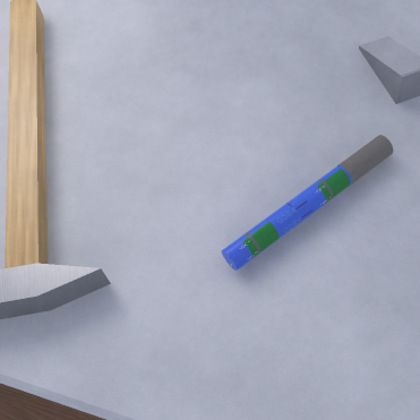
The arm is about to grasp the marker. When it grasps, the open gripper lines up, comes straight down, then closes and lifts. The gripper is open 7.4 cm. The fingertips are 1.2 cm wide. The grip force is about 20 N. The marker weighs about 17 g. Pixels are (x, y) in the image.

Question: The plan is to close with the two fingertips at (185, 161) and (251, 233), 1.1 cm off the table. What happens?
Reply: A finger hits the marker on the way in.
